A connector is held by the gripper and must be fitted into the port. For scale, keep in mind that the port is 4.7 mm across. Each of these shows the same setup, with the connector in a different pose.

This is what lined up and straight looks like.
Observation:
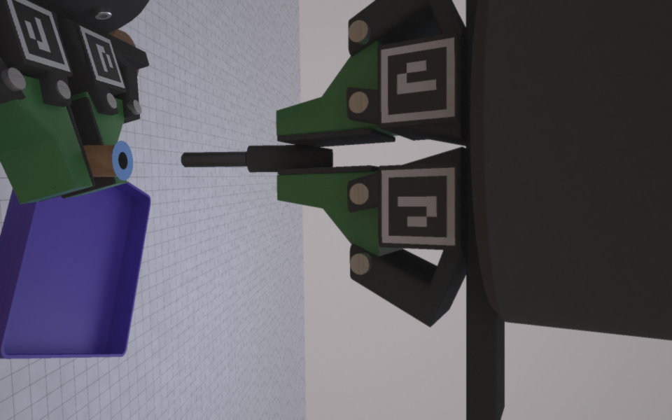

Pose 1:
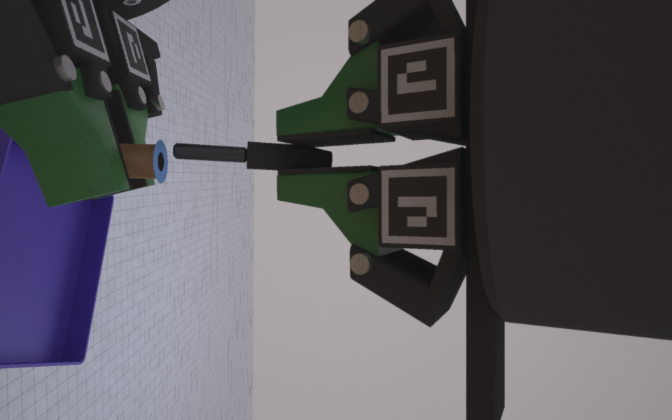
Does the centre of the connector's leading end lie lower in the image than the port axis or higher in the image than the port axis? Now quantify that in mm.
Higher, 2.8 mm

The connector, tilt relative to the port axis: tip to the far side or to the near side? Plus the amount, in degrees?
Near side, 6.9°

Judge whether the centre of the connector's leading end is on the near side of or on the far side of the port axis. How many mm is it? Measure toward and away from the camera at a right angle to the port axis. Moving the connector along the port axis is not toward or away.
Far side, 2.5 mm

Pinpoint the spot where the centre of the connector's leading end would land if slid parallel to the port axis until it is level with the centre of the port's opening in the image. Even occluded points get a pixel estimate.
(163, 150)

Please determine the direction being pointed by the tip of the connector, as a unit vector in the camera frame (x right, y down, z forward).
[-0.98, -0.04, -0.18]

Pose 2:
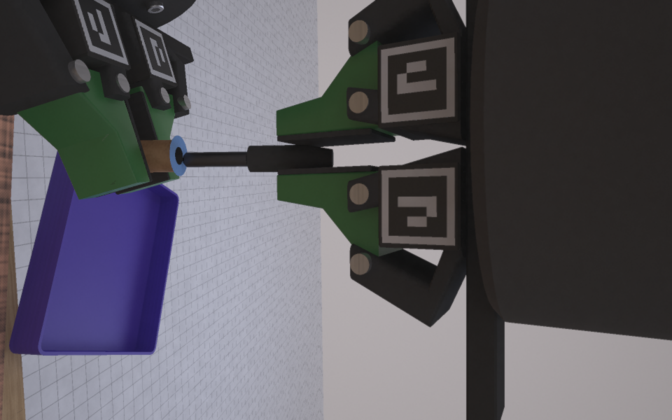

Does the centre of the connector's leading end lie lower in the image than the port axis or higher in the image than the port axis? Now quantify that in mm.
Lower, 1.1 mm

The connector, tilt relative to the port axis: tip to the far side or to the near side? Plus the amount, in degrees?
Far side, 0.2°

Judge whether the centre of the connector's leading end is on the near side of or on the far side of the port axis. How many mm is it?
Far side, 2.7 mm

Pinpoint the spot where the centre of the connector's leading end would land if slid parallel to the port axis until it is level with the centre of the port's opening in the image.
(183, 159)

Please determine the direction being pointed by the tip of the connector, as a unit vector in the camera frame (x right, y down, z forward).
[-1.00, 0.00, 0.10]

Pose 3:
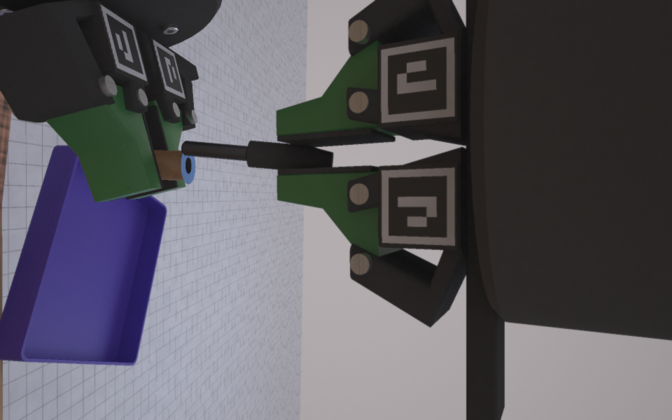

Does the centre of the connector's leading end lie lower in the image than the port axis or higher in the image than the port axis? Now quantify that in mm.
Higher, 4.8 mm

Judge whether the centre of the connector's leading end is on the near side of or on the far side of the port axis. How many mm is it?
Near side, 7.9 mm

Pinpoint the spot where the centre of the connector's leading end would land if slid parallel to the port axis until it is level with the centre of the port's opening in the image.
(176, 147)

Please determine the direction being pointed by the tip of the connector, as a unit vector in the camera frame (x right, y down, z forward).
[-0.99, -0.09, 0.06]

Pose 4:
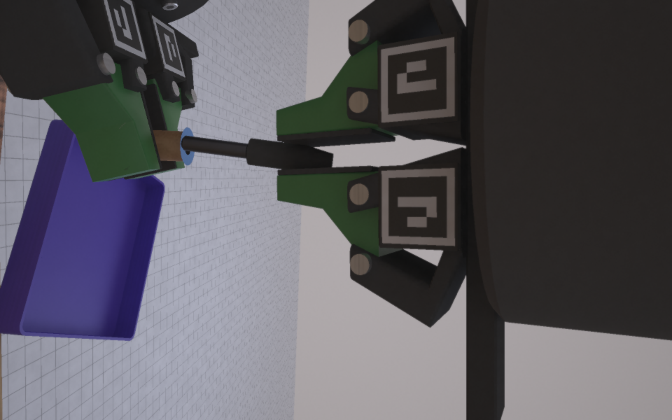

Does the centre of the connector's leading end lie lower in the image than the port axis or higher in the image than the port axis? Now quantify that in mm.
Higher, 1.0 mm

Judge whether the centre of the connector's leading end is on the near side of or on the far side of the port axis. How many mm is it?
Near side, 7.1 mm

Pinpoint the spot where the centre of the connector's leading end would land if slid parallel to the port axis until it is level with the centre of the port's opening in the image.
(177, 142)

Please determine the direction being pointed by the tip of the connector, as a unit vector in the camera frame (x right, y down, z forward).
[-0.99, -0.13, 0.04]

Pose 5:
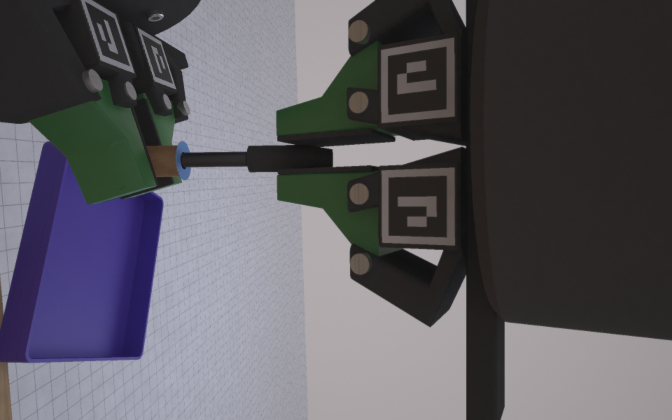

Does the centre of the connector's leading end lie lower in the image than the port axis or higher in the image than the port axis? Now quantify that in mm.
Higher, 0.2 mm

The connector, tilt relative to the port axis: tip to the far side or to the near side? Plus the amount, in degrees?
Far side, 0.5°

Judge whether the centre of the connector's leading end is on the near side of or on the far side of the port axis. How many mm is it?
Near side, 2.1 mm

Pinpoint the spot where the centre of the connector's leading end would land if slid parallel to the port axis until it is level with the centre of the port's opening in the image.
(180, 160)

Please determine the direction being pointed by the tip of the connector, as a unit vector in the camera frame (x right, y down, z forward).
[-1.00, 0.01, 0.06]

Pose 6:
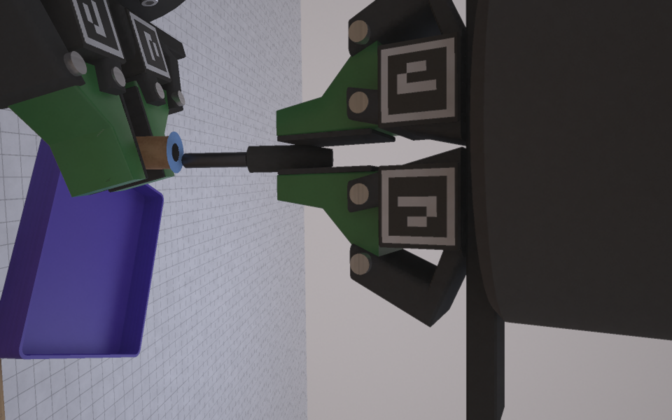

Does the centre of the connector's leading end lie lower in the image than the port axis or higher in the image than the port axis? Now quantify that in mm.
Lower, 2.2 mm

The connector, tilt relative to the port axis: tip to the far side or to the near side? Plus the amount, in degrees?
Far side, 0.7°

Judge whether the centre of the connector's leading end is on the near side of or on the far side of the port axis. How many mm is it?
Far side, 4.6 mm

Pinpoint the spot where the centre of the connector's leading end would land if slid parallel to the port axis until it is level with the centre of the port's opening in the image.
(182, 160)

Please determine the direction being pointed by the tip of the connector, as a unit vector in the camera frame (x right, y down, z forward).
[-1.00, 0.01, 0.07]

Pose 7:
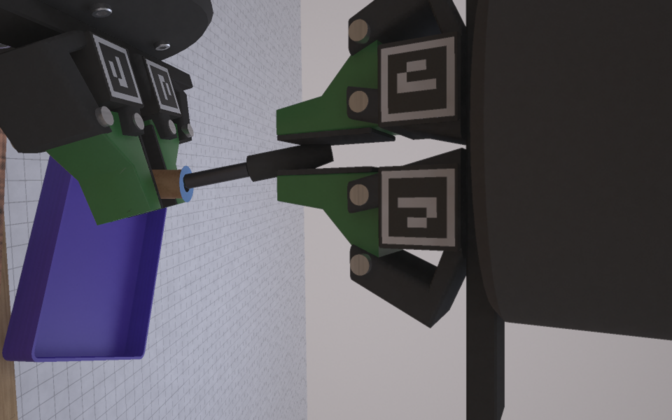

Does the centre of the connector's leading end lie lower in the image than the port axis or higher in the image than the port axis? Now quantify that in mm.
Higher, 0.6 mm

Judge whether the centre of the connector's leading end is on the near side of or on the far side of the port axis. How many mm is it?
Near side, 10.7 mm

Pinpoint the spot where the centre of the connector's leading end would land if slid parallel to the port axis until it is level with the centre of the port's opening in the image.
(171, 182)

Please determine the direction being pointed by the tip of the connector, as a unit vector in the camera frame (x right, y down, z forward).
[-0.98, 0.19, 0.06]
